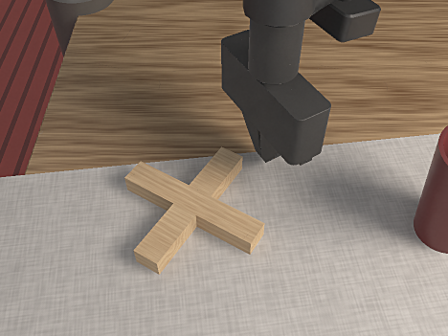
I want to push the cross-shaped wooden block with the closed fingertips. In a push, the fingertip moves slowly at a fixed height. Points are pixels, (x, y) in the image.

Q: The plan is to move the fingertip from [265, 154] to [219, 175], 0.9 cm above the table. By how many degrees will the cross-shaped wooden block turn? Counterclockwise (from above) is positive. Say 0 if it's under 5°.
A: 9
